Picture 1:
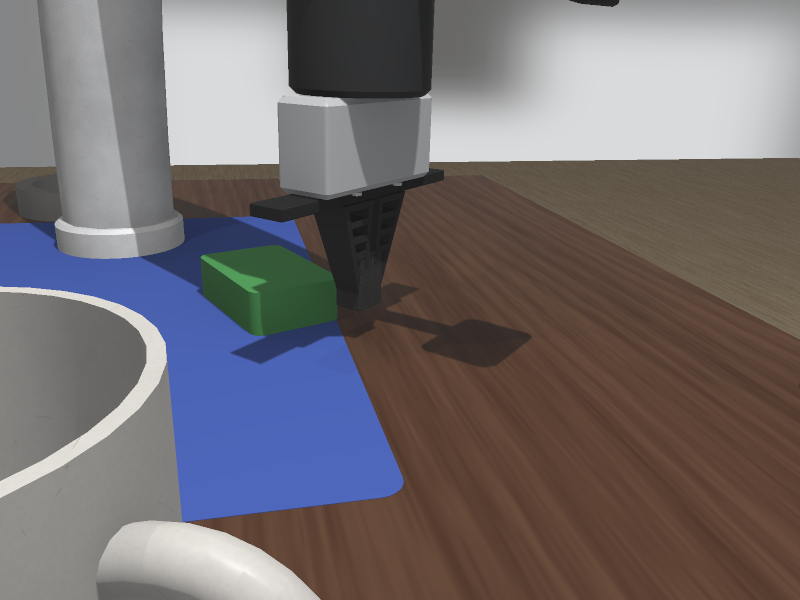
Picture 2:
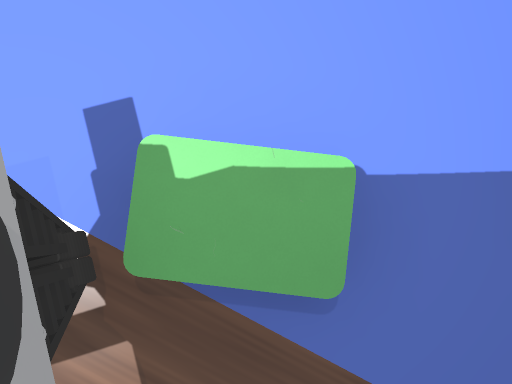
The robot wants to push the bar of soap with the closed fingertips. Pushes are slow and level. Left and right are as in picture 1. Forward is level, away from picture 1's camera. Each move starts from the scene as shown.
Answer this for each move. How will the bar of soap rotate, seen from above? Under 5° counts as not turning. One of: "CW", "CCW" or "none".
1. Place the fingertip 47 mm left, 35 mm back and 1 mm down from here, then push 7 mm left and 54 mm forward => none
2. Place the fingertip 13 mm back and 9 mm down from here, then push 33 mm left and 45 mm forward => CCW
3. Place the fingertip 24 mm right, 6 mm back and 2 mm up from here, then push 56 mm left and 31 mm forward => none
